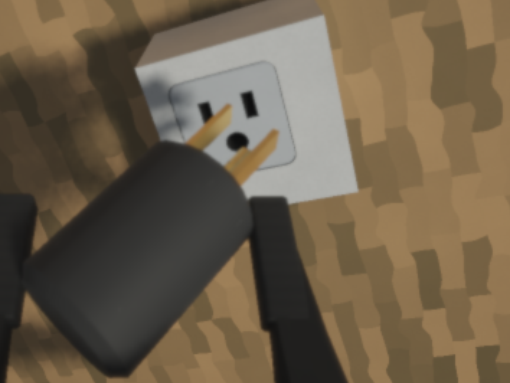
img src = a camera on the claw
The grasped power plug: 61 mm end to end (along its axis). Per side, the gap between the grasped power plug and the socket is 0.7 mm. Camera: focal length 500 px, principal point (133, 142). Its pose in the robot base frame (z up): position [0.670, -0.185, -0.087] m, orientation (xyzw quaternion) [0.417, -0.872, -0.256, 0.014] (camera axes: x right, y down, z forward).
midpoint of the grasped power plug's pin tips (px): (250, 138)
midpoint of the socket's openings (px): (232, 125)
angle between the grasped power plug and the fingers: 42°
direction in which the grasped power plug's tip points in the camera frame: [0.68, -0.60, 0.42]
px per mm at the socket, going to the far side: 3.0
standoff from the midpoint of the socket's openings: 2.66 cm
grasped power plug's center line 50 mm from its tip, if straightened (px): (254, 283)
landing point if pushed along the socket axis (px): (249, 97)
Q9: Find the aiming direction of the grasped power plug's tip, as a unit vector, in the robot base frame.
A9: [-0.11, -0.63, -0.77]
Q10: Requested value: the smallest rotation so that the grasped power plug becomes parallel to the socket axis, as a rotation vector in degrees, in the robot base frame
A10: [39, -7, 0]
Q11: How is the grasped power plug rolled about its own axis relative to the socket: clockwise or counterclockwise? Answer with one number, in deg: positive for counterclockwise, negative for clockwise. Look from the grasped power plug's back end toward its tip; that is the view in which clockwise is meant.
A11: -25
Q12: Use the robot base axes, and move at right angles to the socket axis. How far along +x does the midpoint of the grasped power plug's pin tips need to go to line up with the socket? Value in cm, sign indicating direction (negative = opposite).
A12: -0.43
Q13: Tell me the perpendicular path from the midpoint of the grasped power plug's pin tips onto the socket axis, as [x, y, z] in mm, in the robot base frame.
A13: [-4.3, 9.1, 0.0]
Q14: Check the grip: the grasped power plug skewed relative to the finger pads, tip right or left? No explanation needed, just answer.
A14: right
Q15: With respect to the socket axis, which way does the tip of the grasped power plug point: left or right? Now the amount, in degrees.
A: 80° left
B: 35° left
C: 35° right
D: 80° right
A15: C
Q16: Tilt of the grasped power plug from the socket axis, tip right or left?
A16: right
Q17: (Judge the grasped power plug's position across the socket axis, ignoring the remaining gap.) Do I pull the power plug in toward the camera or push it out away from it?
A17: Push it out away from the camera, 8.9 mm.
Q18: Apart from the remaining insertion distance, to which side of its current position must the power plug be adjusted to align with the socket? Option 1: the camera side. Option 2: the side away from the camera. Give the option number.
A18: 2
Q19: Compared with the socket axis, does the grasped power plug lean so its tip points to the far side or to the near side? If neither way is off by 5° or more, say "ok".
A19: near side
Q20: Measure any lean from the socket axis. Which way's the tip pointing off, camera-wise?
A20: Toward the camera.
